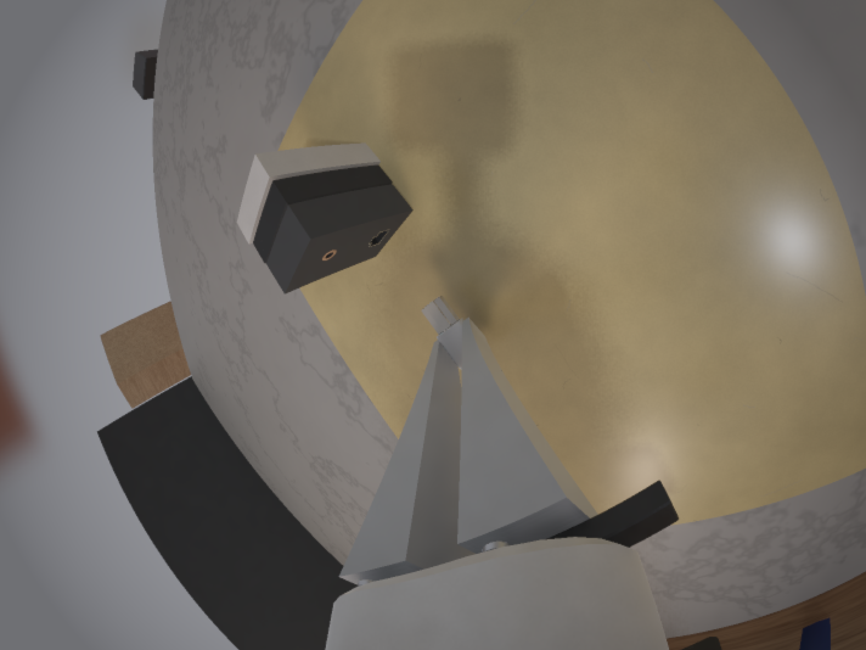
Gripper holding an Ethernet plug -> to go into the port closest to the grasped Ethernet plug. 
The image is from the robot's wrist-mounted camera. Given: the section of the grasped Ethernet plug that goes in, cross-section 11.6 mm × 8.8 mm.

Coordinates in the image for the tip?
[431, 302]
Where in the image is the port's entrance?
[379, 238]
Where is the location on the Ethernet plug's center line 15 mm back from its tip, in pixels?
[449, 327]
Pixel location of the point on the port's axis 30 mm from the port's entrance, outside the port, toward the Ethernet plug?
[412, 282]
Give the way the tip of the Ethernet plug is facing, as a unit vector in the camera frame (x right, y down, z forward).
[-0.59, -0.81, 0.03]
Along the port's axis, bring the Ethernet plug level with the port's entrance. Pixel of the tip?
[380, 233]
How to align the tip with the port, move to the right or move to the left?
left
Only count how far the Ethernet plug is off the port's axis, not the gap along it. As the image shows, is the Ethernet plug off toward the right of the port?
Yes
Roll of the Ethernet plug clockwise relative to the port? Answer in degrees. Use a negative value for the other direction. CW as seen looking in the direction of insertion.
27
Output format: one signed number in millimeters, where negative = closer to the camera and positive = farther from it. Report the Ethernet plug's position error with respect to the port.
-4.3
